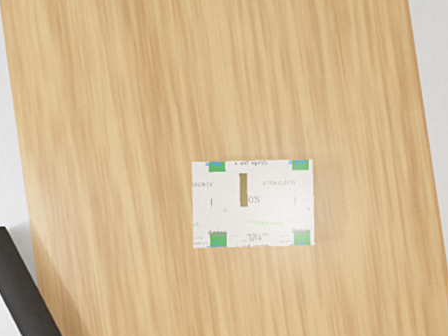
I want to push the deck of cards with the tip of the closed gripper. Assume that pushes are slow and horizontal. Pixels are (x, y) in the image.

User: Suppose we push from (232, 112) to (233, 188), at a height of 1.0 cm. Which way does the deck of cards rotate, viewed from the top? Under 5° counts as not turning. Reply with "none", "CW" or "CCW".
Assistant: CCW
